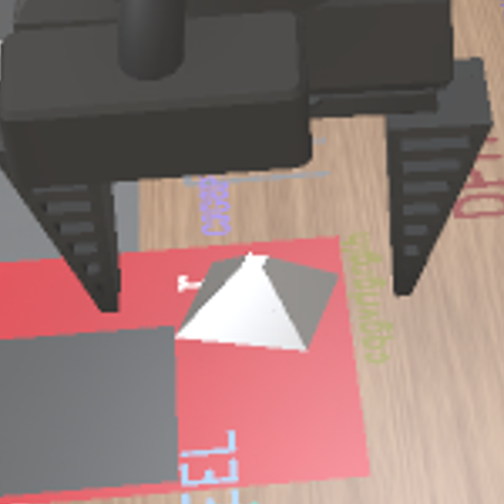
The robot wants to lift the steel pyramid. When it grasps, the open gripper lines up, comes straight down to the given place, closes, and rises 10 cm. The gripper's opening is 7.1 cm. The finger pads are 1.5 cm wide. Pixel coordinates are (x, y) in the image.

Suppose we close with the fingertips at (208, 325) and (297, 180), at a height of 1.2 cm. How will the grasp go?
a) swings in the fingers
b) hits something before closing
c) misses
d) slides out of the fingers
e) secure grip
d
